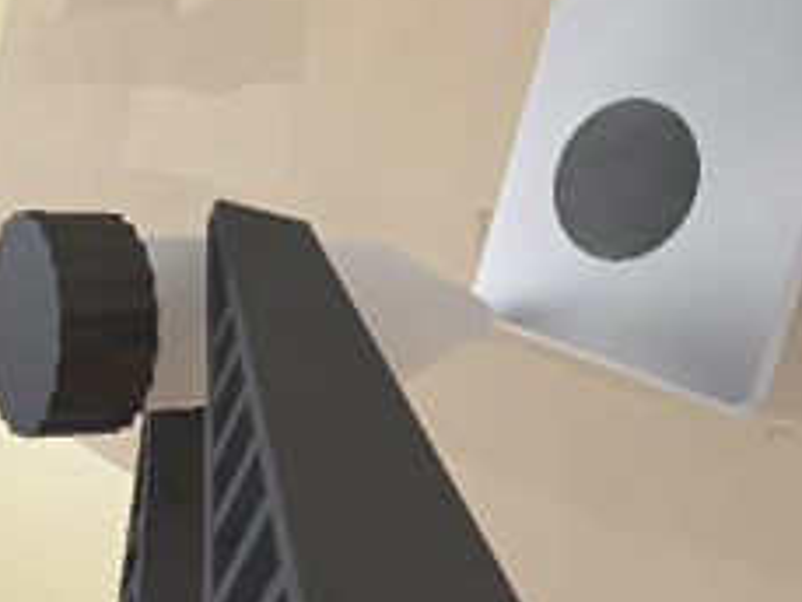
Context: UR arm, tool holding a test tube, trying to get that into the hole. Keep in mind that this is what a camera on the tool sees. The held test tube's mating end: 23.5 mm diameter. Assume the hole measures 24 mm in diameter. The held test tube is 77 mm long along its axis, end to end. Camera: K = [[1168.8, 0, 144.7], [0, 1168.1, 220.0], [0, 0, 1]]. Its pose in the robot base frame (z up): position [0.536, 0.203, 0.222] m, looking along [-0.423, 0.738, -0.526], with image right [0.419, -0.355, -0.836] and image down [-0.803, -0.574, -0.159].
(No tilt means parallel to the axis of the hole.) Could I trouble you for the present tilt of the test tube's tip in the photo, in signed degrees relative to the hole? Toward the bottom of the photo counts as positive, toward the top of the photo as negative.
-9°

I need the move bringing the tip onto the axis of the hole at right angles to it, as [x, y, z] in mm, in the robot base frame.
[30.1, -5.1, 0.0]

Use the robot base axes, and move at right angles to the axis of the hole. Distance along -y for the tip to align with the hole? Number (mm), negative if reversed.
5.1

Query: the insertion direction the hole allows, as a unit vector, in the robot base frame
[0.00, 0.00, -1.00]

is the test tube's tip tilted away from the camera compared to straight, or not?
no

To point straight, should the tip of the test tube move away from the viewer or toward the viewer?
away

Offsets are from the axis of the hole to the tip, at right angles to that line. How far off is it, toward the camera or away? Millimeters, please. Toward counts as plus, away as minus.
-18.0 mm

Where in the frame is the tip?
[479, 315]

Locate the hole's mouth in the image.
[622, 179]

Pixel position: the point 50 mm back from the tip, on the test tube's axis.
[199, 320]

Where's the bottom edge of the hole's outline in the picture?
[602, 260]

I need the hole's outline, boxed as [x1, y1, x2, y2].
[553, 97, 700, 261]

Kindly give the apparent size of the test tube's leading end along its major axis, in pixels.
37 px

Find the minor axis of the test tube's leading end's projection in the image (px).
26 px

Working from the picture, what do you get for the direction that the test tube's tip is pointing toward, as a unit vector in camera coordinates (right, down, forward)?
[0.90, 0.02, 0.44]

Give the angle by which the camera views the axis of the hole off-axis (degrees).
37 deg

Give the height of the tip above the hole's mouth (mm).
2.1 mm

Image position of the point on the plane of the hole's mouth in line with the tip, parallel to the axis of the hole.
[488, 317]

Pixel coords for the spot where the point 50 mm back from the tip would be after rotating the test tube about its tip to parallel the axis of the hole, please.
[224, 272]

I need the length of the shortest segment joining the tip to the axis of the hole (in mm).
30.5 mm
